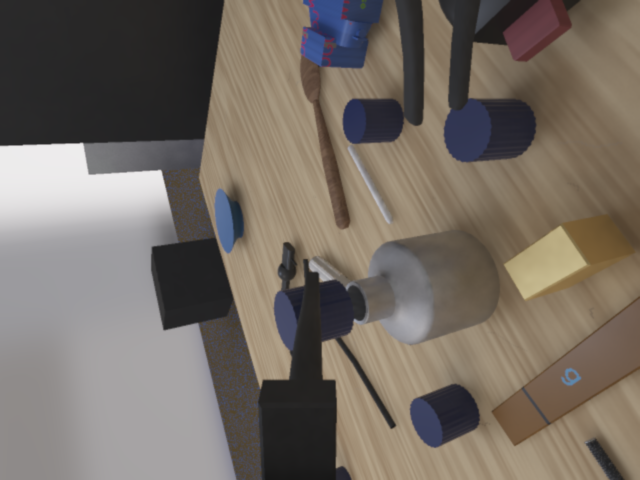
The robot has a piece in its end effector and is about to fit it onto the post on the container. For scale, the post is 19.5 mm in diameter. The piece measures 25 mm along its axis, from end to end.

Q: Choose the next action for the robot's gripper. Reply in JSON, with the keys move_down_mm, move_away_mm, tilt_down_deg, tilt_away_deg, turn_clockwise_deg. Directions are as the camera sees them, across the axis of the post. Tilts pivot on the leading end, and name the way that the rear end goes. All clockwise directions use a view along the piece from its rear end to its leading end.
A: {"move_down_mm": 0.0, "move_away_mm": 0.0, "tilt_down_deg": 0, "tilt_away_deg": 0, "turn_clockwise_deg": 0}

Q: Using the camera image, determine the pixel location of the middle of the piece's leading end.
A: (338, 307)

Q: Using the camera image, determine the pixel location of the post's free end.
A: (355, 303)

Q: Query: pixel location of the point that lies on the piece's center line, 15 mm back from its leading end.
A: (307, 314)

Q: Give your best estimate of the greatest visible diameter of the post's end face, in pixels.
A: 45

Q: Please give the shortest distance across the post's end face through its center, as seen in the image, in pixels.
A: 22

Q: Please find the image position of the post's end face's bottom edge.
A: (361, 325)

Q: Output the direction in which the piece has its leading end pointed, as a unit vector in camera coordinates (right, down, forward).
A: [0.88, -0.14, 0.45]

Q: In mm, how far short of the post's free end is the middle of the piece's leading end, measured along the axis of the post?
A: 8.5 mm

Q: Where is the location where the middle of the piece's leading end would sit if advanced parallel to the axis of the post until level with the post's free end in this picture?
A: (355, 303)

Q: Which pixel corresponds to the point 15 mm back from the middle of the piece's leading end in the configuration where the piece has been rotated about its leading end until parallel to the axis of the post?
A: (307, 314)
